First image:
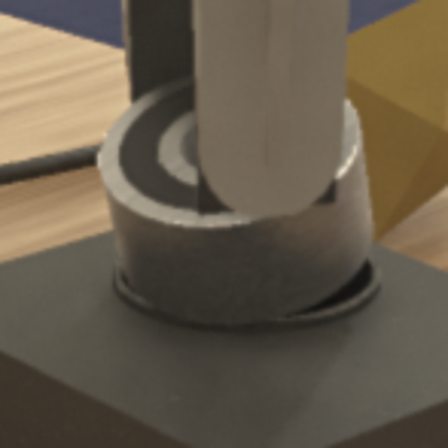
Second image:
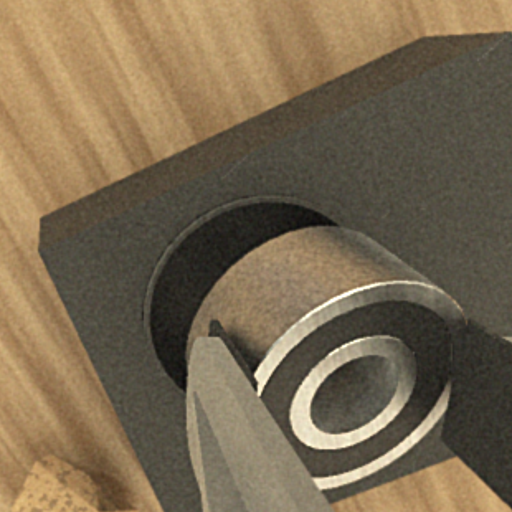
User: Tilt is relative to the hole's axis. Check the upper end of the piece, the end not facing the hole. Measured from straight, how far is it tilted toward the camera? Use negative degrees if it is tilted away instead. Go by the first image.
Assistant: 18°

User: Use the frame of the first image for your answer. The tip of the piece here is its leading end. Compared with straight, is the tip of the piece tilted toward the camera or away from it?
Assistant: The tip is tilted 18° away from the camera.

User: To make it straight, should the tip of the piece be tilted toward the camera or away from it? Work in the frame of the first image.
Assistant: The tip should be tilted 18° toward the camera.

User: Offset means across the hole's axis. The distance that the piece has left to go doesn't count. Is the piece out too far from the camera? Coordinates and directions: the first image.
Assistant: No

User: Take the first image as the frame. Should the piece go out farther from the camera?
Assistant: Yes

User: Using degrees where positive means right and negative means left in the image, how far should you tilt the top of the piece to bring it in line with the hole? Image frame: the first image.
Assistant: 8°

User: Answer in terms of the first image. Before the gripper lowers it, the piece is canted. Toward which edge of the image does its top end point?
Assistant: Left

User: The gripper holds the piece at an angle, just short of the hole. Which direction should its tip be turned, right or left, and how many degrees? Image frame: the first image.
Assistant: Left, 8 degrees
